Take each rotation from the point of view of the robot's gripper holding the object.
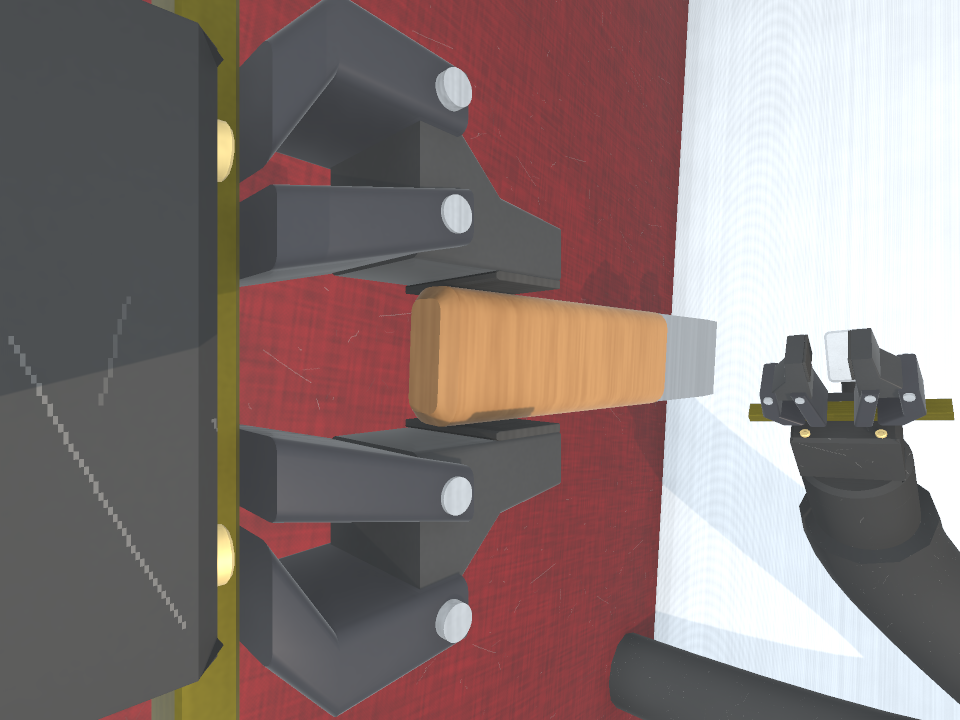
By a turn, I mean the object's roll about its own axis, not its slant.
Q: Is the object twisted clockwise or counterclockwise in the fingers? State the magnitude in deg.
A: clockwise, 3.1°
